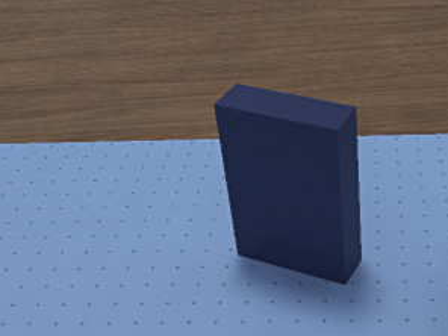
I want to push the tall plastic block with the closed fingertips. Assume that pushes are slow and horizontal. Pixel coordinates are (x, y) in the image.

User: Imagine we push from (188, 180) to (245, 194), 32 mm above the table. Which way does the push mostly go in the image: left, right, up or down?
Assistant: right

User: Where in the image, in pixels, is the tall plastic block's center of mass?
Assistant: (292, 186)

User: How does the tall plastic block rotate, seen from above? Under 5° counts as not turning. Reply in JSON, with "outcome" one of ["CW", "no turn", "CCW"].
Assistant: {"outcome": "no turn"}
